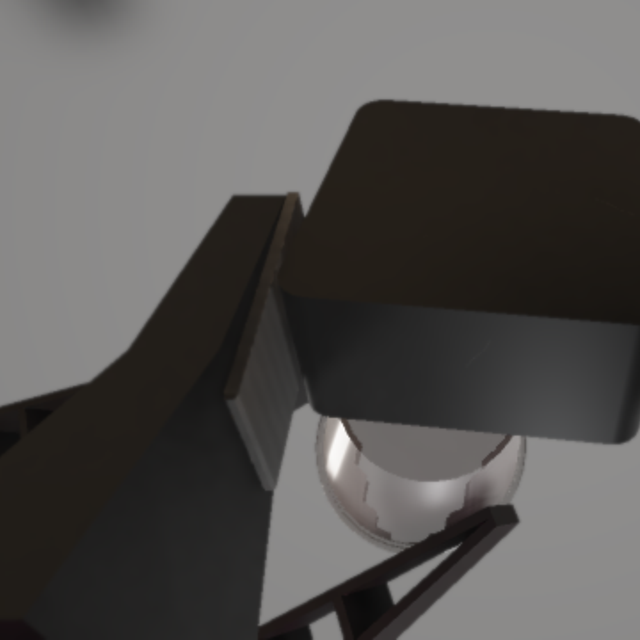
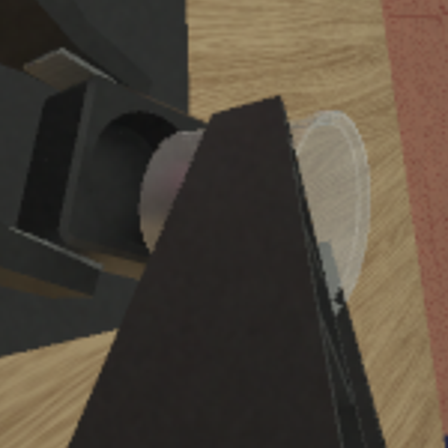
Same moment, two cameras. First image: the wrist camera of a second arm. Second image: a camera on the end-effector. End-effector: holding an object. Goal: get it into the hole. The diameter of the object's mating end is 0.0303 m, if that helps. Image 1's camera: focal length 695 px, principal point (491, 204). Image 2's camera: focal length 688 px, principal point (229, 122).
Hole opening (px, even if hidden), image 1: (484, 313)
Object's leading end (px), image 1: (432, 381)
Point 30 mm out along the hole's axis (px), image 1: (482, 433)
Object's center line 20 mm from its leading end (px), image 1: (426, 418)
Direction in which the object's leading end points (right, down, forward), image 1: [0.13, -0.55, -0.83]
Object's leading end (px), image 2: (183, 199)
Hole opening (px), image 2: (148, 177)
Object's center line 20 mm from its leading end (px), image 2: (261, 208)
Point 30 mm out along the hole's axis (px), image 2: (232, 155)
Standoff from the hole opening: 16.0 mm
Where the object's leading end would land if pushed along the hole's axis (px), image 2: (140, 208)
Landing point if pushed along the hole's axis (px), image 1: (428, 312)
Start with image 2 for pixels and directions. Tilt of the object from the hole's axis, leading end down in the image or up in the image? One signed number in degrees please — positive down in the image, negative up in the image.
-14.8
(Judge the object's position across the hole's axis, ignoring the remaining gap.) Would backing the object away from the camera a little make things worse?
No
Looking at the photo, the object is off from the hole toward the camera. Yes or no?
Yes
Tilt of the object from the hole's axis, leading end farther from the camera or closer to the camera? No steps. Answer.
Closer
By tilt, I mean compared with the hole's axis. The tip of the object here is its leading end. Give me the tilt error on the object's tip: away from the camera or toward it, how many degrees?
Toward the camera, 11.9°
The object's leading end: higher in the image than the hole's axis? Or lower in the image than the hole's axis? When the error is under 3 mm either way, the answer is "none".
Lower
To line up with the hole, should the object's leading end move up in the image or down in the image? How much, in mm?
6.9 mm up
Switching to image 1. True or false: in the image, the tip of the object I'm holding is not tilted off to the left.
True
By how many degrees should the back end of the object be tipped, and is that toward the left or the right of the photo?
5.5°, toward the right.
